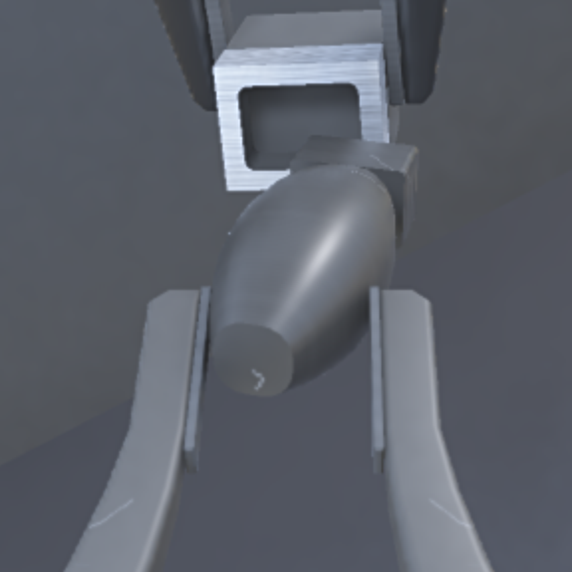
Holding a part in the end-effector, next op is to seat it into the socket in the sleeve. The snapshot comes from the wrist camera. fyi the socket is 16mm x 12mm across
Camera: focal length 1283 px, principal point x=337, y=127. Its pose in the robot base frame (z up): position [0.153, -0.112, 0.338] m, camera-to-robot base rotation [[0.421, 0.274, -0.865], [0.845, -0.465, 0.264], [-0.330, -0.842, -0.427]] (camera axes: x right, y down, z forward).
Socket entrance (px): x=300, y=127
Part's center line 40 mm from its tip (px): x=275, y=322
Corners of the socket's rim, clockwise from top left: x=236, y=86, x=358, y=81, x=364, y=168, x=245, y=171
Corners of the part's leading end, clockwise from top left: x=312, y=134, x=416, y=145, x=413, y=216, x=311, y=204
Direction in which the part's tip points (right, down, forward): [0.24, -0.34, 0.91]
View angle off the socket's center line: 22°
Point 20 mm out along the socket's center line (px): x=276, y=187
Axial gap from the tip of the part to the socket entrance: 2.2 mm
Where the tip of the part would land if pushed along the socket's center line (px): x=364, y=169
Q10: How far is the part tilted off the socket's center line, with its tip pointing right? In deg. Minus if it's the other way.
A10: 7
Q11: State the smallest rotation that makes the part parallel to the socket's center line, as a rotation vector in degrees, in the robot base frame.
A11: [0, 3, 7]
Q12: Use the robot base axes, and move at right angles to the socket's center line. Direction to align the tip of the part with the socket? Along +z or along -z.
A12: +z
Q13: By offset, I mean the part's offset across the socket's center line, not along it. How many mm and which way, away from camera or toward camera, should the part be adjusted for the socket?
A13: 2.9 mm toward the camera.
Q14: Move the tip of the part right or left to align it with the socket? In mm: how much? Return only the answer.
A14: Left, 9.7 mm
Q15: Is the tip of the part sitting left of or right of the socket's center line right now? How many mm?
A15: Right, 9.7 mm
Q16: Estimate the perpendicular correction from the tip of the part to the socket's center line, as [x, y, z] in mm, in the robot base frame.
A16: [-4.1, -4.8, 7.9]
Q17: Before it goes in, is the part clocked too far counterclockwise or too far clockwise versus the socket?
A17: clockwise
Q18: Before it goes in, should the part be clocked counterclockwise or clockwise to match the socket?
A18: counterclockwise
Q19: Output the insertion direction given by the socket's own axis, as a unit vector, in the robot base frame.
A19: [-0.85, 0.50, -0.14]
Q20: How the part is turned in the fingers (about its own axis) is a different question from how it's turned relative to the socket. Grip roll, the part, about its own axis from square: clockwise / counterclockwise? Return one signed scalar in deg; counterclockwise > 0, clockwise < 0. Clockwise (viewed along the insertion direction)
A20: -1
